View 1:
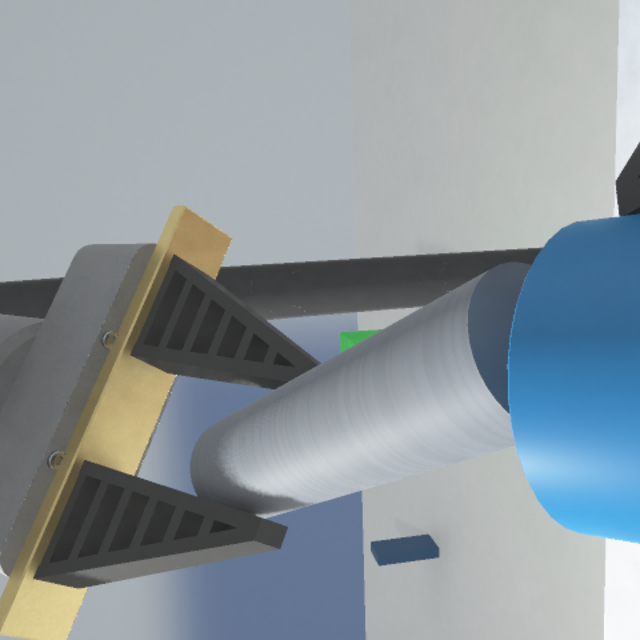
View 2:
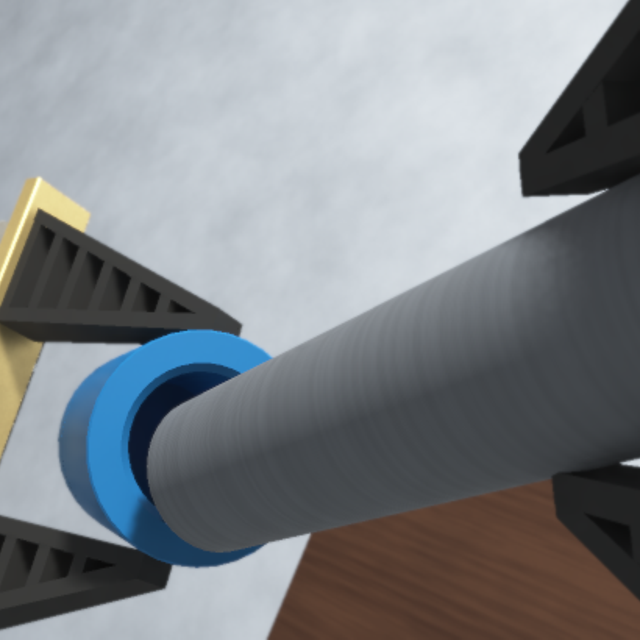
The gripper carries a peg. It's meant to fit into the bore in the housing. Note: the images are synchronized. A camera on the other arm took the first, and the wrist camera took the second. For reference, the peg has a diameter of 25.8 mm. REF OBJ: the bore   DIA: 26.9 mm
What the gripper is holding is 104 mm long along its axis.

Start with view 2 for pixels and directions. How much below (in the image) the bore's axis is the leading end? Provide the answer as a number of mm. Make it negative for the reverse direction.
4.3
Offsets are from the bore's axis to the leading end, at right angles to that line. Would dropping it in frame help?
No
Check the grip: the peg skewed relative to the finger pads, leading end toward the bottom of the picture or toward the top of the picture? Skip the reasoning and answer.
Down
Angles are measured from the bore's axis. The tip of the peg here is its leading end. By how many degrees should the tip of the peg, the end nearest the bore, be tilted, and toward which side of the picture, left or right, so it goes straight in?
16° to the right
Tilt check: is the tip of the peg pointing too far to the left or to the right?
left
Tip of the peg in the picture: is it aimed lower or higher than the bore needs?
lower
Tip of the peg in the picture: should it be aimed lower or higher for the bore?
higher
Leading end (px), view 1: [537, 344]
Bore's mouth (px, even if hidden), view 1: [594, 375]
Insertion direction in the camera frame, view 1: [0.73, -0.03, -0.68]
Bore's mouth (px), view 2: [203, 446]
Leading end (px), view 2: [215, 472]
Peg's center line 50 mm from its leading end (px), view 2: [412, 401]
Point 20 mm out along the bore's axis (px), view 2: [234, 448]
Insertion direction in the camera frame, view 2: [-0.26, 0.17, 0.95]
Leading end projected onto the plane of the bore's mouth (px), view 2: [201, 470]
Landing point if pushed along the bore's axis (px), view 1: [598, 344]
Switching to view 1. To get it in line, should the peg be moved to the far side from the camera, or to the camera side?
To the camera side, 1.0 mm.
